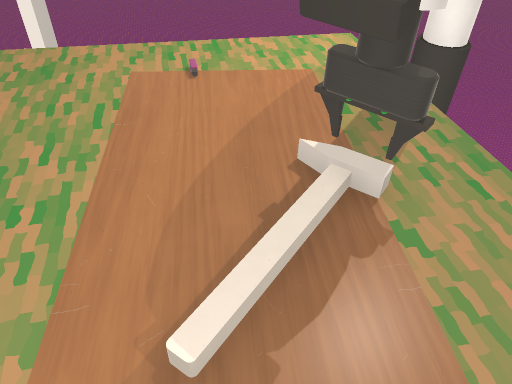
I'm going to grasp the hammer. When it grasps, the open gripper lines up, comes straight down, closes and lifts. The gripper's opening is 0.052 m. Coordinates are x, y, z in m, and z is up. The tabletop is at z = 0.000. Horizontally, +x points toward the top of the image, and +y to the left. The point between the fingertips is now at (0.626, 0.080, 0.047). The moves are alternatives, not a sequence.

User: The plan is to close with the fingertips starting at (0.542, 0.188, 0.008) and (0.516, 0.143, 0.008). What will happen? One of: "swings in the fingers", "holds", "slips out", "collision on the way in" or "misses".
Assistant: swings in the fingers

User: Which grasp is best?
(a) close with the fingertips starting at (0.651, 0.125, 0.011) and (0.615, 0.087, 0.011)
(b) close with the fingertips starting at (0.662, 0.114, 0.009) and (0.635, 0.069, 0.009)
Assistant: (a)

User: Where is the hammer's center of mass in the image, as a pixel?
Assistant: (340, 176)

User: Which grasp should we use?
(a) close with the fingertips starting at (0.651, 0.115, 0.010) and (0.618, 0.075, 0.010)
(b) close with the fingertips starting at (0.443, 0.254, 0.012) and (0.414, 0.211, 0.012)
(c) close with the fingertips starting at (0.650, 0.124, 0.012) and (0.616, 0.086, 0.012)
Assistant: (c)

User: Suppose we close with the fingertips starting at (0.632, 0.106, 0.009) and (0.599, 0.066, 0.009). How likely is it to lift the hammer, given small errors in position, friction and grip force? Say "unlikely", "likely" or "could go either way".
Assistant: could go either way

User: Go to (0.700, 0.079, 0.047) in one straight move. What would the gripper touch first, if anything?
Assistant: Nothing

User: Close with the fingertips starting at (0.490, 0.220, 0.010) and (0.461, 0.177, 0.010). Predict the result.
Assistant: It swings in the fingers, since they grip too far from its center of mass.

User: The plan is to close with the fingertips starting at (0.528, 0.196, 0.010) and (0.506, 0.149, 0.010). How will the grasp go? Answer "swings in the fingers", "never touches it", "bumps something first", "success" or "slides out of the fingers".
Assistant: swings in the fingers

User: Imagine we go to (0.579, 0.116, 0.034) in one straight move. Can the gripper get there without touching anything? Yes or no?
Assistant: Yes
